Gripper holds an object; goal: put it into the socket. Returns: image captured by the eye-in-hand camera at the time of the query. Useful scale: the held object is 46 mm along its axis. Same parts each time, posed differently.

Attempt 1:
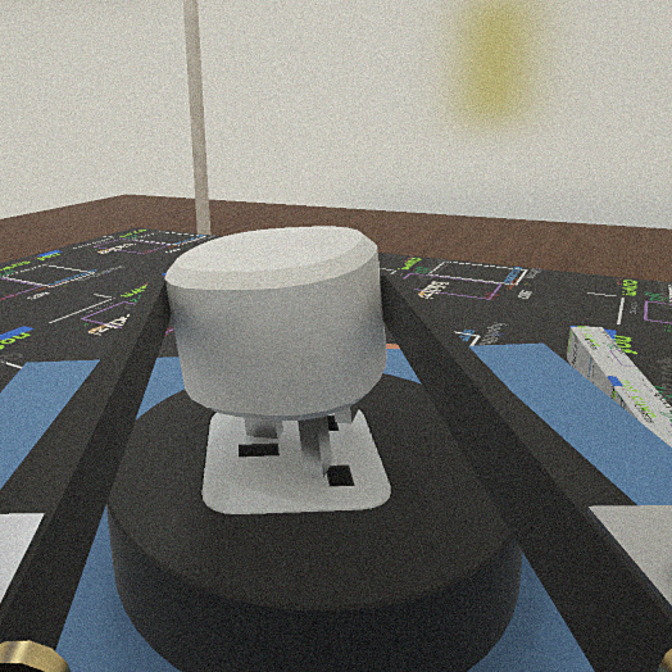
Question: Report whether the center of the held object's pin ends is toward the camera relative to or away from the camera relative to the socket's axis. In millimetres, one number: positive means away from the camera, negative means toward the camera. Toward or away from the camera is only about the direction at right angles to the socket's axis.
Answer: +2

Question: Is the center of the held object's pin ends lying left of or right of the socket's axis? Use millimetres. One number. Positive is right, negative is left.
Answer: +1

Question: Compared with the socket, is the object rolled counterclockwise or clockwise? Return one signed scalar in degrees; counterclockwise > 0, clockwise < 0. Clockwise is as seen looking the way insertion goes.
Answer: -25
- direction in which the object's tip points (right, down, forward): [0.14, 0.96, 0.26]

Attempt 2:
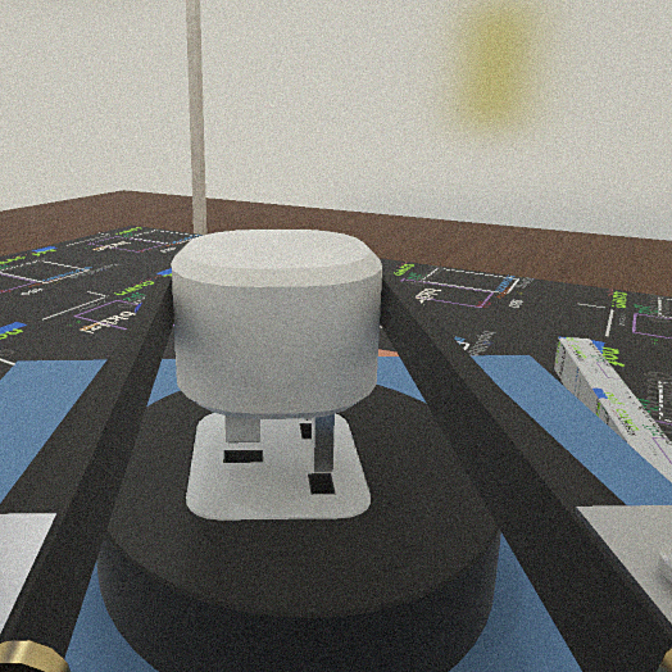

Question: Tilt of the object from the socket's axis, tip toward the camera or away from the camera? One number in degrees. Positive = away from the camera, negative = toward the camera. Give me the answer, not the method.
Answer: 0

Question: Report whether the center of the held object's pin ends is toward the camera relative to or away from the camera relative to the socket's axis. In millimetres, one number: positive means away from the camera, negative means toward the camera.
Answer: 0

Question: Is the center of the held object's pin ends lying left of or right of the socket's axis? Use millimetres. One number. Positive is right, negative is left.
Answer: 0

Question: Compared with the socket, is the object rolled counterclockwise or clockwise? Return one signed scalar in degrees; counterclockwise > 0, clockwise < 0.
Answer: 0
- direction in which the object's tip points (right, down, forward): [0.01, 0.96, 0.26]

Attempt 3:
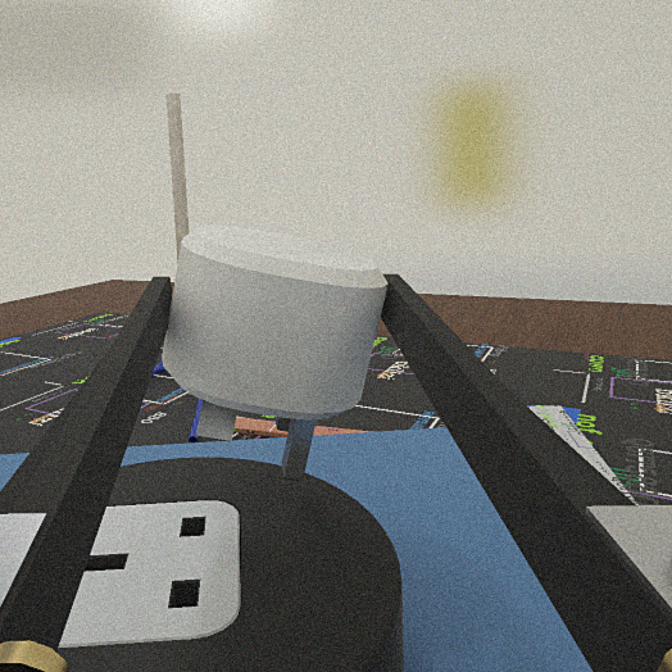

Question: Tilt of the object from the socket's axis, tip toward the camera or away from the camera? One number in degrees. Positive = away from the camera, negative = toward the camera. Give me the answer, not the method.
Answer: +5

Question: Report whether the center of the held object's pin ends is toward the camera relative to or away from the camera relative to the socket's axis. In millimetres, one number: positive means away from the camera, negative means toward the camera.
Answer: +18

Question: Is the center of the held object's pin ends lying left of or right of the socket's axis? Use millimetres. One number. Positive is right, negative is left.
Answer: +24

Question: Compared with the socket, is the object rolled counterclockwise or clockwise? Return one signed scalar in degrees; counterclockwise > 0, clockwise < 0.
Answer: 0
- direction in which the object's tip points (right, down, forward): [-0.19, 0.96, 0.18]

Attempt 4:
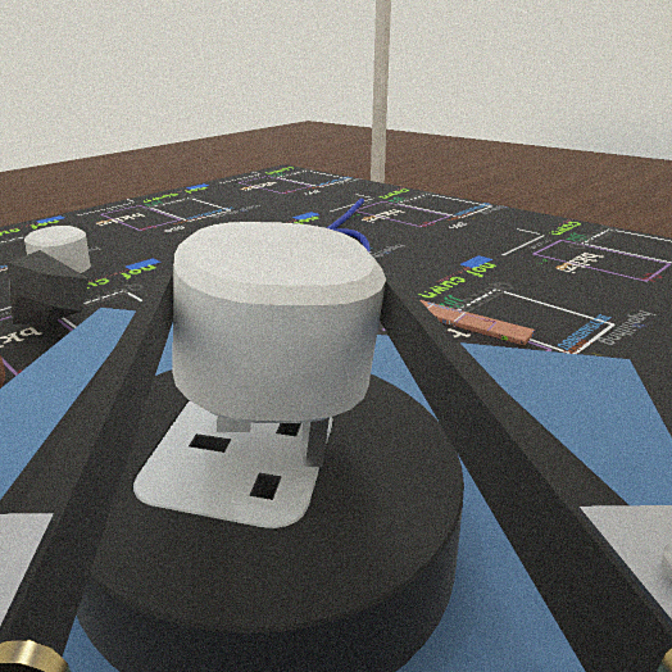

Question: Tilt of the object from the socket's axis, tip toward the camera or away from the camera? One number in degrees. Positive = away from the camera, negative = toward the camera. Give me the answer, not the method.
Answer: +2

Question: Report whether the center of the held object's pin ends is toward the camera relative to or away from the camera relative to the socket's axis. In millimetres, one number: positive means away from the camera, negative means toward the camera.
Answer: +3

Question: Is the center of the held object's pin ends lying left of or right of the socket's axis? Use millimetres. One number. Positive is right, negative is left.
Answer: +6

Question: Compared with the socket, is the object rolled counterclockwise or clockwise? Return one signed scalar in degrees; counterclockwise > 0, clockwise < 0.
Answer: +22
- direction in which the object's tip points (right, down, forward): [-0.07, 0.92, 0.39]

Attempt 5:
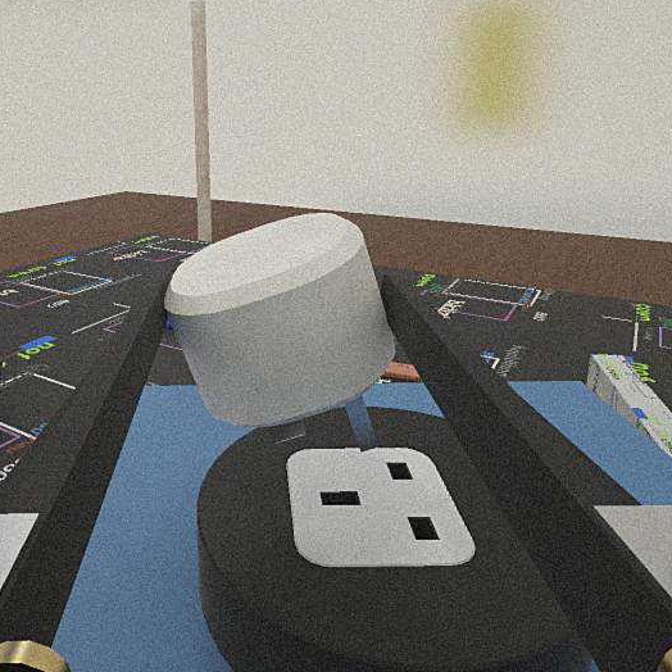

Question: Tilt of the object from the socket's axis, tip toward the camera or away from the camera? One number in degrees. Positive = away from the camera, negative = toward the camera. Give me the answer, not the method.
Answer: +7

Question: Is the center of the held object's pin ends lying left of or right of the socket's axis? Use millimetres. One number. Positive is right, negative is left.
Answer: -13

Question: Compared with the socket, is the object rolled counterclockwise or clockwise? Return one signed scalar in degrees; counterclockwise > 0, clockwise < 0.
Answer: 0
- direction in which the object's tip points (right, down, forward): [0.32, 0.89, 0.32]

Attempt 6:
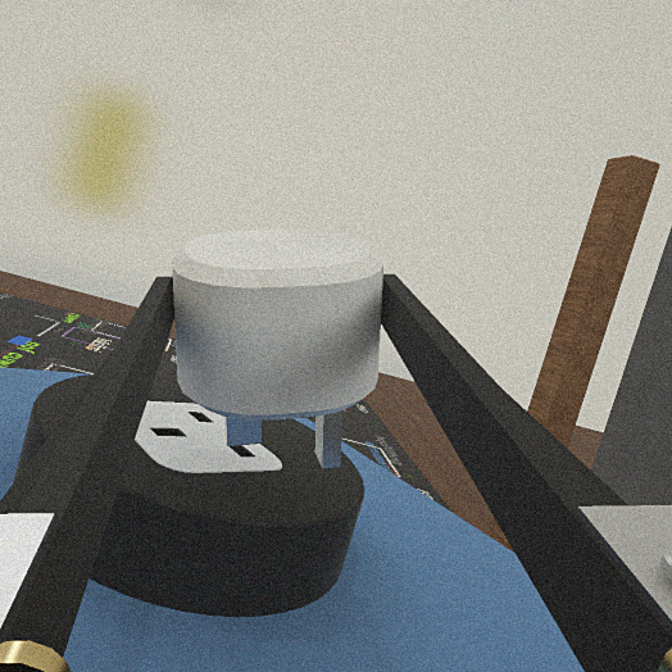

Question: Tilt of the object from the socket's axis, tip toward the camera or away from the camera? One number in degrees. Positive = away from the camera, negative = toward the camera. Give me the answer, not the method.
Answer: +13

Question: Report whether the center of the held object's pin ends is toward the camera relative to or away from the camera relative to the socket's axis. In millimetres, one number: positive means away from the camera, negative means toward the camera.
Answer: -24

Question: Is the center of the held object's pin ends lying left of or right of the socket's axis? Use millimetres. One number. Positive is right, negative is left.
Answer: +21

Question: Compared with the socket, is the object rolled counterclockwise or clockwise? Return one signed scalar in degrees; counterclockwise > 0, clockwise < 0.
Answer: -26
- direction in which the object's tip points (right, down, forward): [0.01, 0.96, 0.26]
